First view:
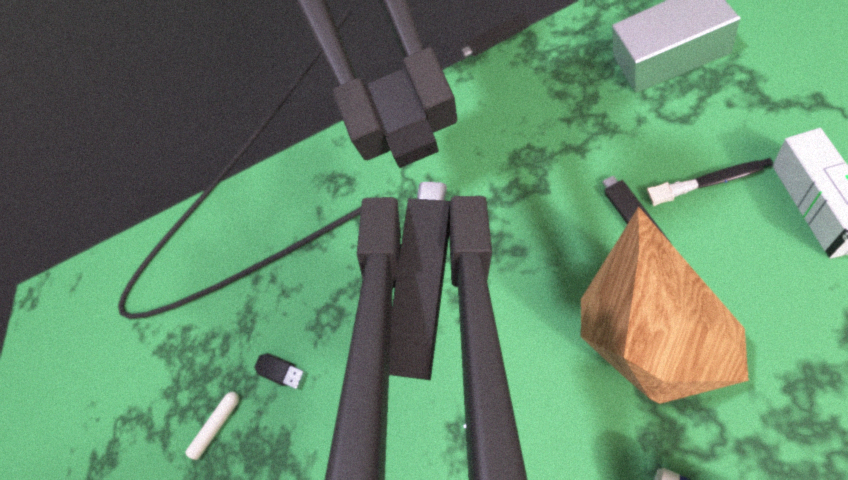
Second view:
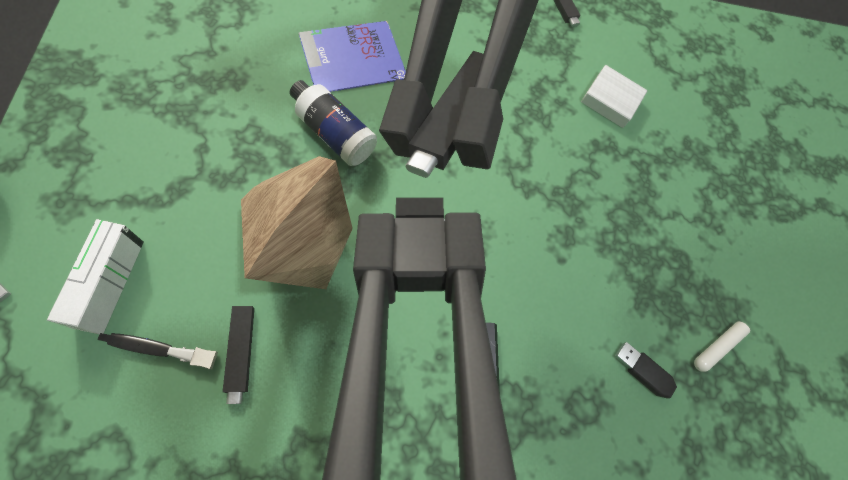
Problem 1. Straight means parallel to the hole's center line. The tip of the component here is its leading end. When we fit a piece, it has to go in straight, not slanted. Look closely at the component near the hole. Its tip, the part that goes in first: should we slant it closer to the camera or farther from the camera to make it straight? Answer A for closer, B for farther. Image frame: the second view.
A
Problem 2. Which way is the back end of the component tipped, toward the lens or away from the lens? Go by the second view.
Toward the lens
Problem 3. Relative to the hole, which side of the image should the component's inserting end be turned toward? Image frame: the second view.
Right
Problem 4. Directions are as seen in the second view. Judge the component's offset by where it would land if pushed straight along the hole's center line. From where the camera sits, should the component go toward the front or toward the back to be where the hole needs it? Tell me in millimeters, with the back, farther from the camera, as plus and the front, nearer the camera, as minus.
+3.3 mm
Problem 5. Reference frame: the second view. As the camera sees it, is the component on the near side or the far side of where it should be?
the near side
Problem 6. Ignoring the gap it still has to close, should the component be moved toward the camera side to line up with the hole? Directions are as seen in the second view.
No
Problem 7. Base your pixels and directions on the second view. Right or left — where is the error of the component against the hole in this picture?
Left
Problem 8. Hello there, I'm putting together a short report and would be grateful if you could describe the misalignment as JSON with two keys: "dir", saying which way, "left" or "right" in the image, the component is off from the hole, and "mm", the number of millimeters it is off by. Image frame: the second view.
{"dir": "left", "mm": 1.0}
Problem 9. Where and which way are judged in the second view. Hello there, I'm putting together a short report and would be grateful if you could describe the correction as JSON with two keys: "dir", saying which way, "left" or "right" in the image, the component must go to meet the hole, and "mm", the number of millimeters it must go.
{"dir": "right", "mm": 1.0}
